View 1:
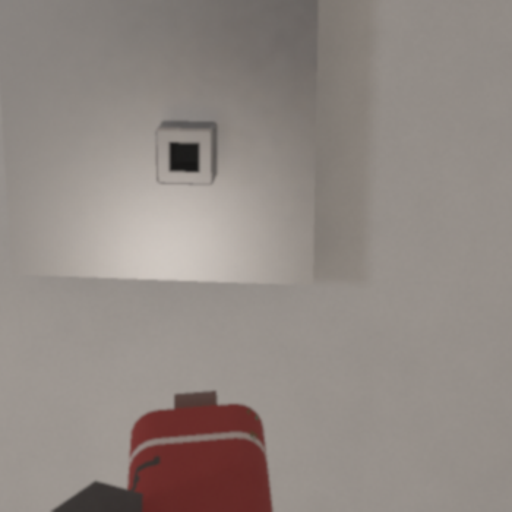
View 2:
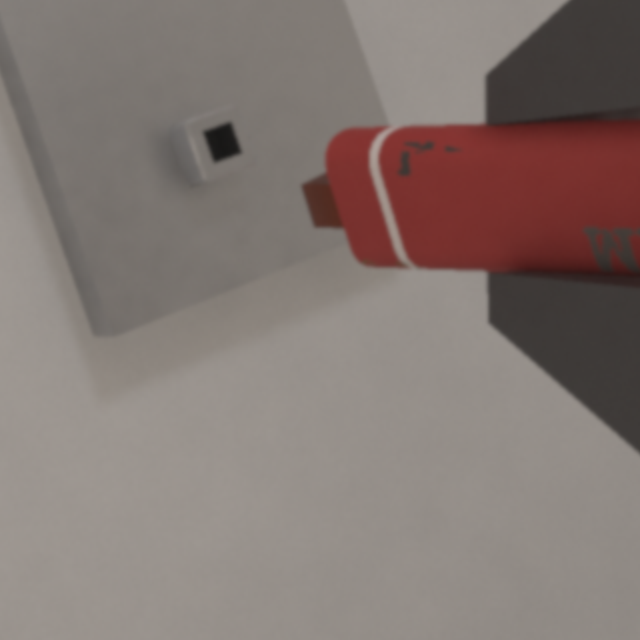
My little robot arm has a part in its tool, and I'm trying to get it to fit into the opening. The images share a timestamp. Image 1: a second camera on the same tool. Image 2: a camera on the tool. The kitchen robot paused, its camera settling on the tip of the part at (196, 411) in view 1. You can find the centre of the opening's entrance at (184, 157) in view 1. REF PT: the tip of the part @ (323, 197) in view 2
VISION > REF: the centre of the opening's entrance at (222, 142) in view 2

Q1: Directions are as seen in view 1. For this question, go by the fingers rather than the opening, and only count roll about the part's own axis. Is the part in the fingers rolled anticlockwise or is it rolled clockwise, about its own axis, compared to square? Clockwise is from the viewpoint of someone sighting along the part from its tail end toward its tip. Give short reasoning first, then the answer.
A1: Across its tip, its midline runs from (175, 413) to (217, 409)
Square in the fingers, that would run from (176, 405) to (216, 416)
So it's rolled about 21° anticlockwise
So: anticlockwise
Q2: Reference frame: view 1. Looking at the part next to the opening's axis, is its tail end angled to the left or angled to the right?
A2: right
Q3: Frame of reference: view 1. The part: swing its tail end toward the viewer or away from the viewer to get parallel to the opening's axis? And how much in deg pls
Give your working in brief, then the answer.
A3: If it were straight, the part would be seen about 33° from end-on
It's seen about 26° from end-on
Its tail end leans 33 - 26 = 7° toward the viewer, so its tip points away from the viewer
So: away, 7 degrees
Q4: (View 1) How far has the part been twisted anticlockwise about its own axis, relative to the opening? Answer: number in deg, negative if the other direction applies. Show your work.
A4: Across its tip, its midline runs from (175, 413) to (217, 409)
Matched to the opening, that would run from (175, 411) to (217, 410)
So it's rolled about 3° anticlockwise
So: 3
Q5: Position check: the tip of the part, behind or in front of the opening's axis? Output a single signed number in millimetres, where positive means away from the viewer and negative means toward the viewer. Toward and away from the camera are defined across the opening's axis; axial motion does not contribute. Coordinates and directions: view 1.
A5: 13.3
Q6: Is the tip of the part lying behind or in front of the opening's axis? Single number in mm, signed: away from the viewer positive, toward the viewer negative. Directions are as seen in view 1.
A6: 13.3
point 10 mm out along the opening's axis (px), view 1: (174, 174)
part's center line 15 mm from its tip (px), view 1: (198, 482)
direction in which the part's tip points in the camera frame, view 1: [-0.05, -0.13, 0.99]
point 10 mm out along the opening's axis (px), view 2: (256, 131)
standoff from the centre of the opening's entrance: 47.1 mm
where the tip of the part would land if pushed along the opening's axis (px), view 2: (141, 233)
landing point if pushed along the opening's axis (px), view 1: (235, 256)
